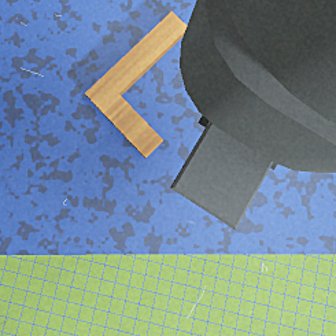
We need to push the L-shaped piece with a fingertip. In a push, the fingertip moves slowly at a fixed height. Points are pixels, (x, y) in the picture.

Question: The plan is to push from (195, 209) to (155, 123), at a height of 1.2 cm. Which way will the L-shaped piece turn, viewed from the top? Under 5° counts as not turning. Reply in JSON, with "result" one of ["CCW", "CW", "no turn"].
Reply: {"result": "no turn"}
